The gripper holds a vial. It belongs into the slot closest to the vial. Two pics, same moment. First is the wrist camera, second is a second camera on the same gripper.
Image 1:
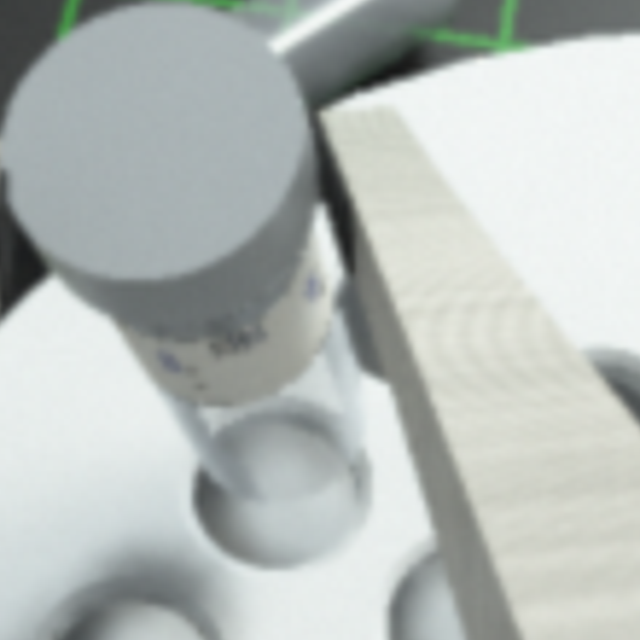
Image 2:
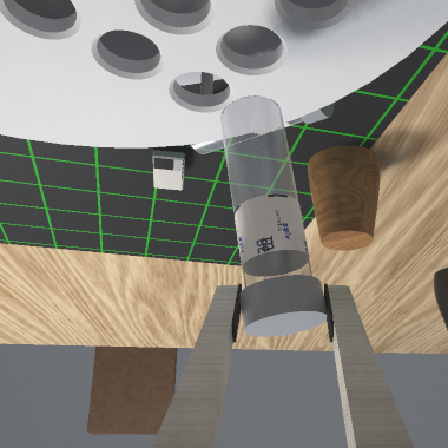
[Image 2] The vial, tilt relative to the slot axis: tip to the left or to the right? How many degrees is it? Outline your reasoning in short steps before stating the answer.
Tip at (250, 113)
50 mm back along its center line: (275, 263)
If it were straight, that would be at (247, 267)
The difference has a component of 28.3 px to the right
At about 3.58 px/mm, that's 28.3 / 3.58 = 7.9 mm
Its back end leans asin(7.9 / 50) = 9° that way, so its tip points to the left
So: 9° left
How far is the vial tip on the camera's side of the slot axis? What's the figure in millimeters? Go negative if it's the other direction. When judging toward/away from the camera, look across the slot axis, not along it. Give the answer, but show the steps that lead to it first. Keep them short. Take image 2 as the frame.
Image 2: tip at (250, 113), slot at (251, 51)
Image 1: tip at (280, 420), slot at (276, 485)
Let g be the gap along the axis, d the offset away from image 2's camera, and s the offset to the right in image 2
s ≈ 0.0 mm
In image 2 it looks 17.7 mm out along the axis: 0.76 g + 0.65 d = 17.7
In image 1 it looks 6.9 mm out along the axis: 0.31 g + 0.95 d - 0.08 s = 6.9
Solving: g = 23.7 mm, d = -0.5 mm
So: 0.5
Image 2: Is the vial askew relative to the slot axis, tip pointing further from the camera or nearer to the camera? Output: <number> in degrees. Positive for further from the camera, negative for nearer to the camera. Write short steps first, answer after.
If it were straight, the vial would be seen about 55° from end-on
It's seen about 54° from end-on
Its back end leans 55 - 54 = 1° nearer to the camera, so its tip points further from the camera
So: 1
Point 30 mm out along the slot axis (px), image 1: (280, 395)
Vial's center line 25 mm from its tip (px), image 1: (242, 339)
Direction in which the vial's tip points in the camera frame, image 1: [0.21, 0.45, 0.87]
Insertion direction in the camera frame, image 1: [0.05, 0.49, 0.87]
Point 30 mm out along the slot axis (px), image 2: (250, 132)
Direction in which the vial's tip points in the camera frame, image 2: [-0.16, -0.93, 0.32]
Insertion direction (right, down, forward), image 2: [0.00, -0.95, 0.31]
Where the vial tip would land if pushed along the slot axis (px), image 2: (251, 50)
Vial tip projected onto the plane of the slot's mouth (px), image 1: (276, 488)
